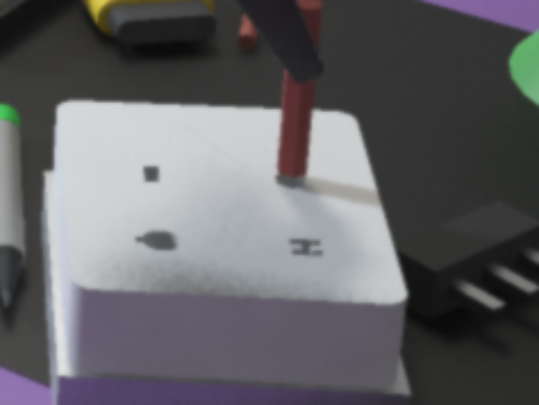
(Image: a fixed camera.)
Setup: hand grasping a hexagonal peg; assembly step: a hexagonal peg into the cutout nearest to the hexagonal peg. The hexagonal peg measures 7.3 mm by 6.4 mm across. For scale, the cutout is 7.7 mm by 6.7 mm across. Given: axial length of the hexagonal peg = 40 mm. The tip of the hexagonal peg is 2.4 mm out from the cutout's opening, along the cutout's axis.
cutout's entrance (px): [291, 180]
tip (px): [291, 171]
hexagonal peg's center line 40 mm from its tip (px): [306, 5]
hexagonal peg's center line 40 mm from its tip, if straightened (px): [306, 12]
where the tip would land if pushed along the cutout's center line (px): [290, 180]

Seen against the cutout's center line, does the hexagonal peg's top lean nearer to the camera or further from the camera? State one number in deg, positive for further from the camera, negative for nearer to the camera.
5

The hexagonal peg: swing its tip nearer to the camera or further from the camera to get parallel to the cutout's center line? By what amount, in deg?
further, 5°

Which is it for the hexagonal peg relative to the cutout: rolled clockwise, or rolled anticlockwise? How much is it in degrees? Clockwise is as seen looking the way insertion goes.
Can't tell exactly from this view: somewhere between 9° clockwise and 22° anticlockwise. I'd look again from closer, or from another side.
